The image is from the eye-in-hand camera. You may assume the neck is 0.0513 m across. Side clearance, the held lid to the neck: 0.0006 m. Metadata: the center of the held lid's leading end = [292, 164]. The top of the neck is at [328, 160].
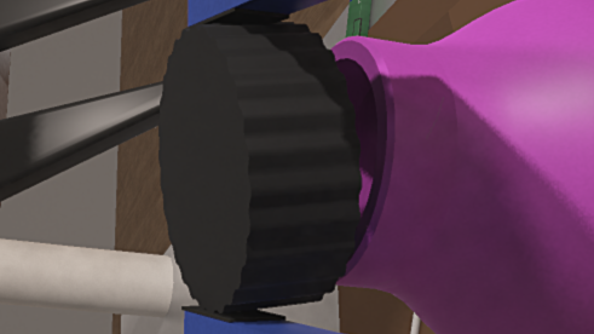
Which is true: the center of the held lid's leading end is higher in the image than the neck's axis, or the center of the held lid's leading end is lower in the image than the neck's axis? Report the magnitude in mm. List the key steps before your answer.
Leading end at [292, 164], neck at [328, 160]
Gap along the axis ≈ 7.7 mm
Pushed straight on, it lands at [327, 168]
Its miss has a component of 8.3 px toward the bottom of the picture
Scale that way ≈ 4.85 px/mm
Offset = 8.3 / 4.85 = 1.7 mm
Final answer: Lower, 1.7 mm
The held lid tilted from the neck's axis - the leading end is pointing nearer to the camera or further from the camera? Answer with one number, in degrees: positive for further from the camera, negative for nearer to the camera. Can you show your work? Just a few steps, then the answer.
If it were straight, the held lid would be seen about 69° from end-on
It's seen about 66° from end-on
Its back end leans 69 - 66 = 3° nearer to the camera, so its leading end points further from the camera
Final answer: 3
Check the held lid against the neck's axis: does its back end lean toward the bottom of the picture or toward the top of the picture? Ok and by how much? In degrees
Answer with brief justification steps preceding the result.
Leading end at [292, 164]
20 mm back along its center line: [200, 171]
If it were straight, that would be at [199, 152]
The difference has a component of 18.4 px toward the bottom of the picture
At about 5.03 px/mm, that's 18.4 / 5.03 = 3.7 mm
Its back end leans asin(3.7 / 20) = 11° that way, so its leading end points toward the top of the picture
Final answer: Down, 11°
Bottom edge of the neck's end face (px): [312, 276]
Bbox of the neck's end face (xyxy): [283, 40, 386, 278]
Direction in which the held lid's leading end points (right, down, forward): [0.96, -0.08, 0.26]
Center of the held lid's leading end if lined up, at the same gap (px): [293, 155]
